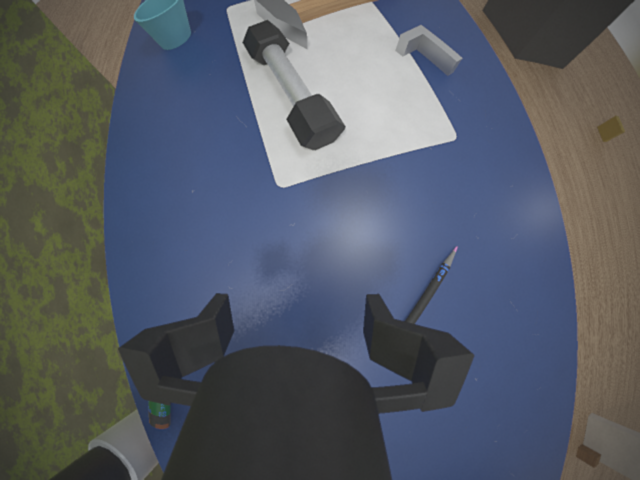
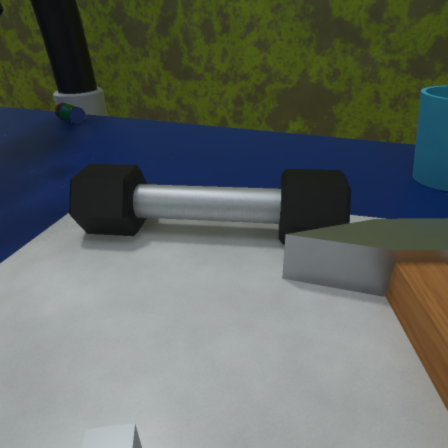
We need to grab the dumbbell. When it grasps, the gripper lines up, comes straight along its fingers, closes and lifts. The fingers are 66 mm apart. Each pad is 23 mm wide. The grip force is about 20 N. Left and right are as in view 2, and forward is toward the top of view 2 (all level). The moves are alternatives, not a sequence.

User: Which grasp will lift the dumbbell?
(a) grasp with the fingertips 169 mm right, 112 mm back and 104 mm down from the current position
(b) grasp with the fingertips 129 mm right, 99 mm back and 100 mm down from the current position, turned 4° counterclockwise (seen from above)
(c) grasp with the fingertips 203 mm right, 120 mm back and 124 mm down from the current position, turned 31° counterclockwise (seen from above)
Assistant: (c)
